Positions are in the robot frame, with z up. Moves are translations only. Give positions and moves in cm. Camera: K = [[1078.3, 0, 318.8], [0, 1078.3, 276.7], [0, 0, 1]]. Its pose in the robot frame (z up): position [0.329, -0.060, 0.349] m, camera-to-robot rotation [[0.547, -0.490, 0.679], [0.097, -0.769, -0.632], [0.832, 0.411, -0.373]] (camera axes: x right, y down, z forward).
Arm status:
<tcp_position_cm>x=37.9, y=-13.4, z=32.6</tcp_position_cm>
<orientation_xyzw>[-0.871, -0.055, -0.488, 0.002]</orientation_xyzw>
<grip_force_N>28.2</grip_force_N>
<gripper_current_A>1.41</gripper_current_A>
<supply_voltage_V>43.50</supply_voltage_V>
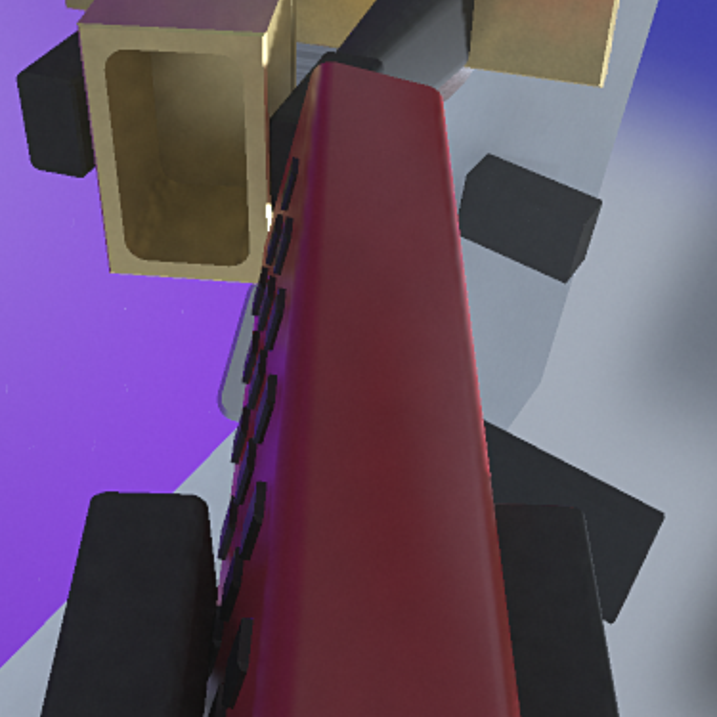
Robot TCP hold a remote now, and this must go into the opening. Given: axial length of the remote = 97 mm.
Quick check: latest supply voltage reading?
43.50 V

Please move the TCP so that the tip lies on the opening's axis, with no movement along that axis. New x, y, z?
x=36.9, y=-13.7, z=30.6
